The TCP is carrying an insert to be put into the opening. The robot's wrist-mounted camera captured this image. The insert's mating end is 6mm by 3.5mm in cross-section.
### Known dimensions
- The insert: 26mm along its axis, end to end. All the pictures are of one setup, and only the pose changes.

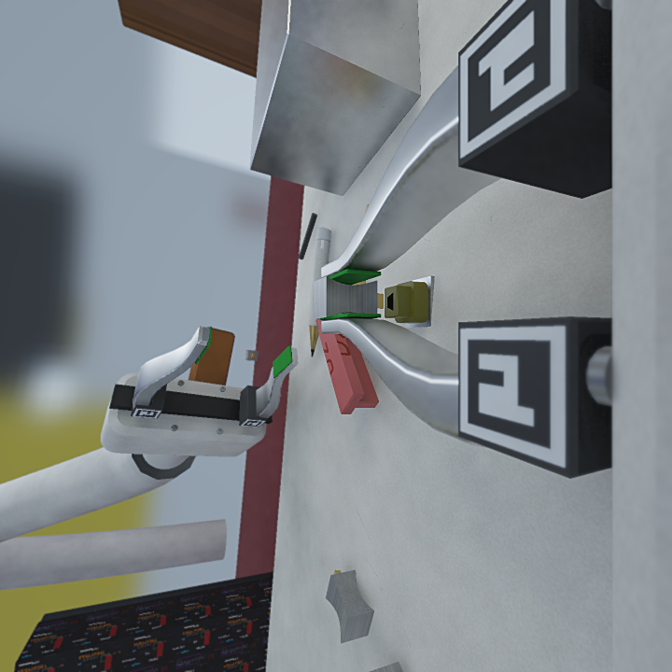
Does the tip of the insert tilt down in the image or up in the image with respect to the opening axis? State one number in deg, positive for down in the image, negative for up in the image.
0
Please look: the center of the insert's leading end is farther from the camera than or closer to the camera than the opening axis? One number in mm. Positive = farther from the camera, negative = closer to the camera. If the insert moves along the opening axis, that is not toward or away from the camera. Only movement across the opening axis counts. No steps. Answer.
0.0
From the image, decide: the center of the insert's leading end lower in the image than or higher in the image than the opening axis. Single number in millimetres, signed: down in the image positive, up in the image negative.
0.0
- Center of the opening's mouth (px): (390, 302)
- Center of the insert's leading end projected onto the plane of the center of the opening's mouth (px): (390, 302)
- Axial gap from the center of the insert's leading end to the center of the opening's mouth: 4.2 mm

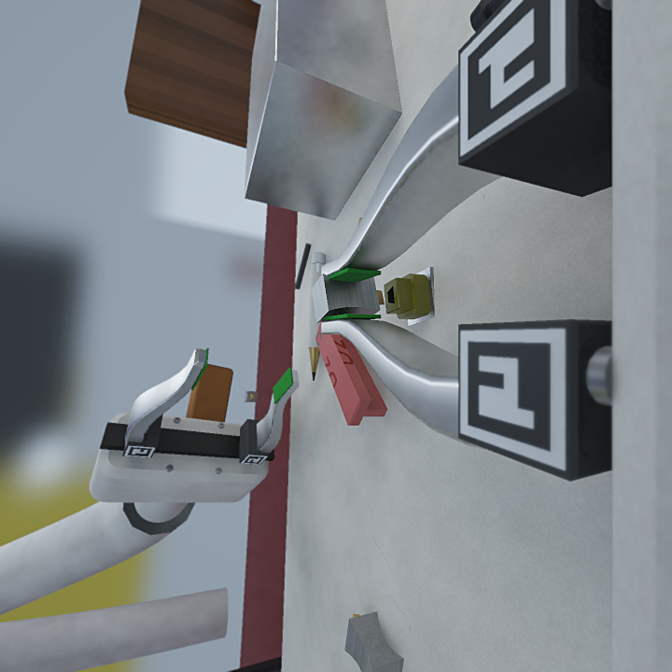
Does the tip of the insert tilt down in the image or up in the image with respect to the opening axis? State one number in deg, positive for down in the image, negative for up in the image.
-3
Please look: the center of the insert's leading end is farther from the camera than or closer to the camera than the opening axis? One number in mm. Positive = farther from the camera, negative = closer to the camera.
2.6
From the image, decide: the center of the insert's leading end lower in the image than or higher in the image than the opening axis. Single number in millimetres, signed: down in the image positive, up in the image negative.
1.4
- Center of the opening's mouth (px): (390, 296)
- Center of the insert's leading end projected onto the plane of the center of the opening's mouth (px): (386, 299)
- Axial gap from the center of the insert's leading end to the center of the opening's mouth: 2.6 mm

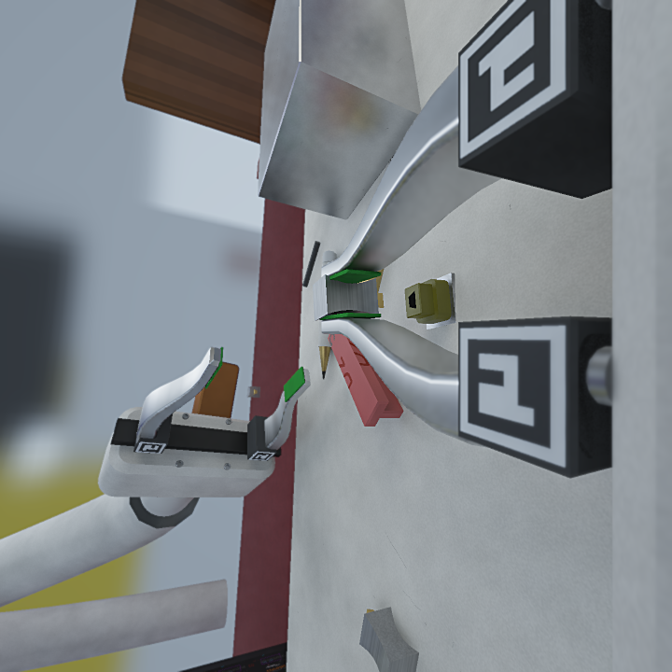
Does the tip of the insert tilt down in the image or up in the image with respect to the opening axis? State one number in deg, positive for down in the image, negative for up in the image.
-1
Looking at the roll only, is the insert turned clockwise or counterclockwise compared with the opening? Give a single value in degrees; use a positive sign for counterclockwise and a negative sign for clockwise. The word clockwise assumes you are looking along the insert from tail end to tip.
1
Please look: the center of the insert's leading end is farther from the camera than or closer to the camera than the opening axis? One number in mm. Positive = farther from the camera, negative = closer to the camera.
4.8
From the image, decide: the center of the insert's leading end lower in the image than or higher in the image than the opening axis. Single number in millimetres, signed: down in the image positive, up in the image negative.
1.0
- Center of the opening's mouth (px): (412, 300)
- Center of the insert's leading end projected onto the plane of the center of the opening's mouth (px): (404, 302)
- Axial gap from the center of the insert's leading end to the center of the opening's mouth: 11.3 mm

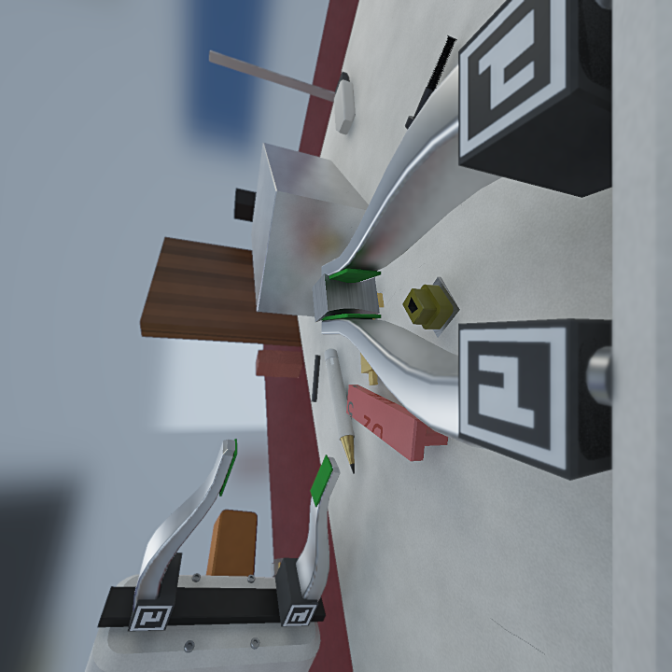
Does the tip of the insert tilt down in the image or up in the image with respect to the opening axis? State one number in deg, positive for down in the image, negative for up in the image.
0
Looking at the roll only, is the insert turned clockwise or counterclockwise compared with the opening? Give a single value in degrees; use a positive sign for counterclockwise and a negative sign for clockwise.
-26
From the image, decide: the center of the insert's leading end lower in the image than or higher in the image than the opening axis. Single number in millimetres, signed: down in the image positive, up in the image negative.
-1.3
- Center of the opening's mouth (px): (412, 306)
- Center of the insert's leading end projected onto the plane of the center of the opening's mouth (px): (412, 303)
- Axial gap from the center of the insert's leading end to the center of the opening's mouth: 14.8 mm

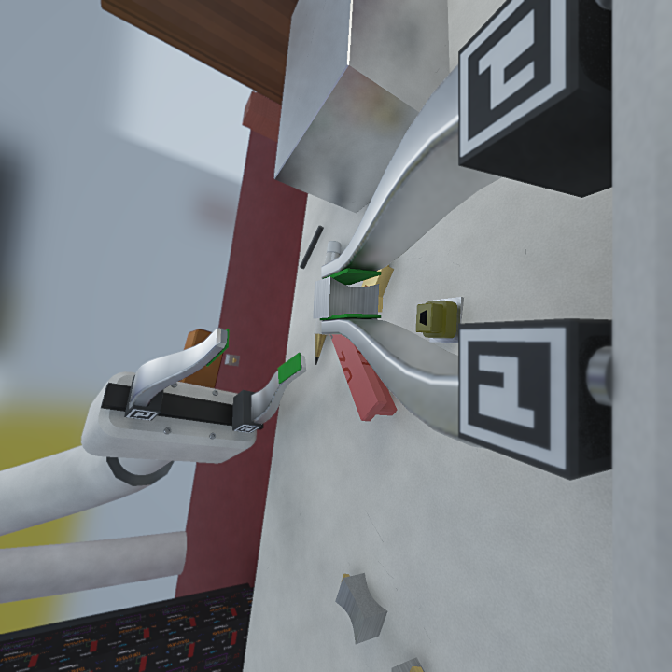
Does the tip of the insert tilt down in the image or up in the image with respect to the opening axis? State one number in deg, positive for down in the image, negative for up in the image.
-1
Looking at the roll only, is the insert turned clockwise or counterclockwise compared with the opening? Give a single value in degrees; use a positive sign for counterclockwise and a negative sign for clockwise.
-1
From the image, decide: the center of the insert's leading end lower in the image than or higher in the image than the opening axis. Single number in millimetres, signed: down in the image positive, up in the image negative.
-2.7
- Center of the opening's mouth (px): (423, 317)
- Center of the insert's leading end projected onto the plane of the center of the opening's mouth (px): (424, 311)
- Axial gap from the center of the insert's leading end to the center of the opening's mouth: 23.9 mm
